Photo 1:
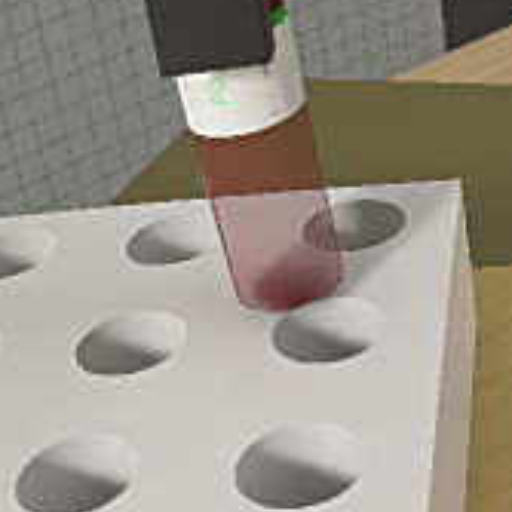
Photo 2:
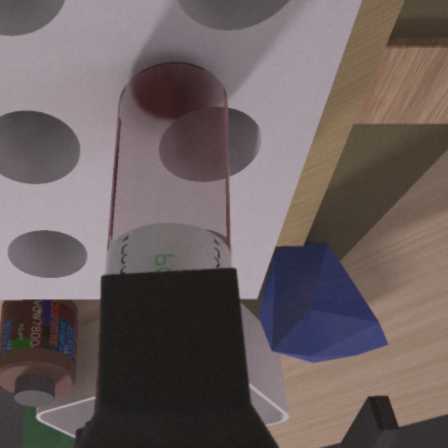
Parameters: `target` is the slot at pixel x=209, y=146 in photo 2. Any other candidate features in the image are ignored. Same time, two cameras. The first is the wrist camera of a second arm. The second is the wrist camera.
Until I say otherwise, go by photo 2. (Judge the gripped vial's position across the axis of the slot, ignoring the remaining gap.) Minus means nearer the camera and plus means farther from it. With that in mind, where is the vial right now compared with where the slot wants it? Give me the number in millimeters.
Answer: -16 mm
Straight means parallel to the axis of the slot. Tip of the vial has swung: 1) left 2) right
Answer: 2
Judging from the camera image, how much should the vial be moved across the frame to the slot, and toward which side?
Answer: 8 mm toward the right
